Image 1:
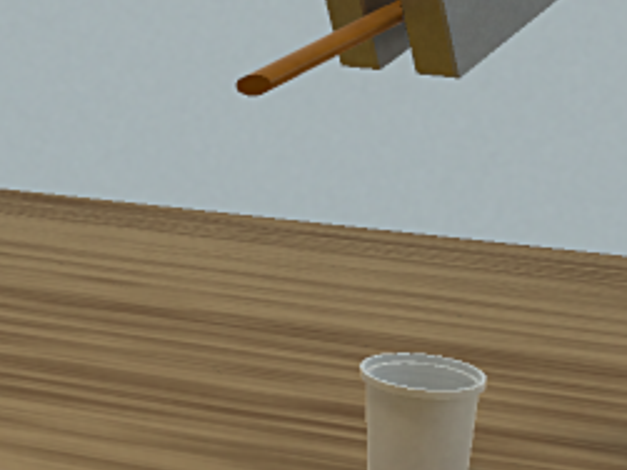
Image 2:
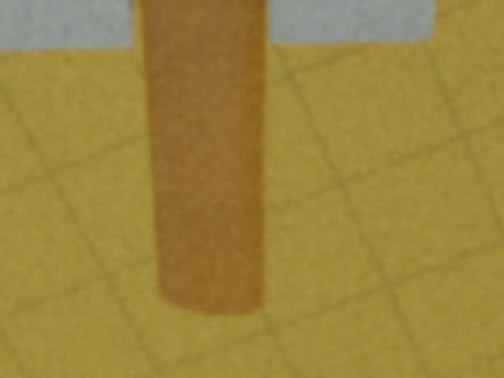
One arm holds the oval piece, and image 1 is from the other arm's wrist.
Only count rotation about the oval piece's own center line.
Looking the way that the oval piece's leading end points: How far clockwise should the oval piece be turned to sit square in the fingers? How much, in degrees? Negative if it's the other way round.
-12
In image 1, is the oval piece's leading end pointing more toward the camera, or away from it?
Toward
